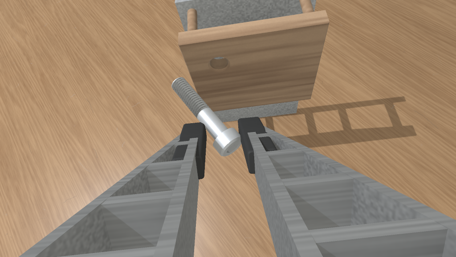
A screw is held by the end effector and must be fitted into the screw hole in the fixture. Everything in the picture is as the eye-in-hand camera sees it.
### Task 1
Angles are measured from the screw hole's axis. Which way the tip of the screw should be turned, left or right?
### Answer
It should be turned to the right.
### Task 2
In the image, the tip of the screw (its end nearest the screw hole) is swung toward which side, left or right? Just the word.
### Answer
left
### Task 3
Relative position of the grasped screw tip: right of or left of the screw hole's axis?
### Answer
left
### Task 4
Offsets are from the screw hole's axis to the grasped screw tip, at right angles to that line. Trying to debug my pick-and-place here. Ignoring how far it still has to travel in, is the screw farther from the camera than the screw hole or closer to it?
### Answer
Farther
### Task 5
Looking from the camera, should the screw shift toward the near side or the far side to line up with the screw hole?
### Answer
Near side
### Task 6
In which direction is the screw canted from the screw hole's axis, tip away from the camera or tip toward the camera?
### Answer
away
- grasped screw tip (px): [177, 83]
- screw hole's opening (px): [219, 64]
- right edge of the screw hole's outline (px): [228, 64]
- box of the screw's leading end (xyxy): [171, 76, 184, 89]
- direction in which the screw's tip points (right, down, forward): [-0.61, -0.70, 0.38]
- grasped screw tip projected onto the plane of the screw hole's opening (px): [178, 71]
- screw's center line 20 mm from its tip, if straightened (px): [177, 117]
